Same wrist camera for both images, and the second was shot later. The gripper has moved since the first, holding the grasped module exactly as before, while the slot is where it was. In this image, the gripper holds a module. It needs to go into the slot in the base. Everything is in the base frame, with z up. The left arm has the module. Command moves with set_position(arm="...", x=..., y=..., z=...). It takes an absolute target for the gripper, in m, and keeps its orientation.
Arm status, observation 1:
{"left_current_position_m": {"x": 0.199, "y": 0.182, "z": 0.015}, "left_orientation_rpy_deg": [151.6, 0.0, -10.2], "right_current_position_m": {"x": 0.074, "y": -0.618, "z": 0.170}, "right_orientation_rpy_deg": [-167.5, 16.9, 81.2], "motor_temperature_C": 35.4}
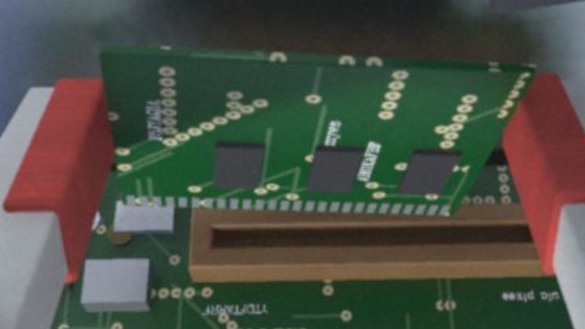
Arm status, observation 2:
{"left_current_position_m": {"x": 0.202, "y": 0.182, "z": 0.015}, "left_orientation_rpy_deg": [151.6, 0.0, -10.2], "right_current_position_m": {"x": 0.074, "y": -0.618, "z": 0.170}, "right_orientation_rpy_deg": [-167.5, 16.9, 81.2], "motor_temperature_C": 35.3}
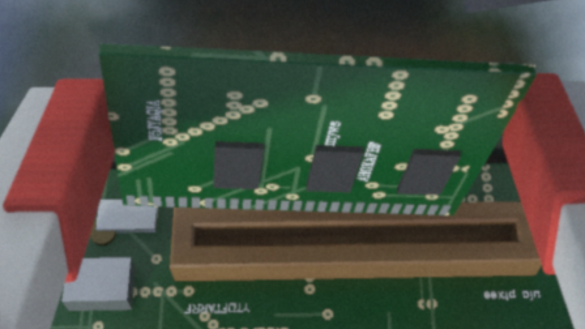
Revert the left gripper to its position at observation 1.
set_position(arm="left", x=0.199, y=0.182, z=0.015)
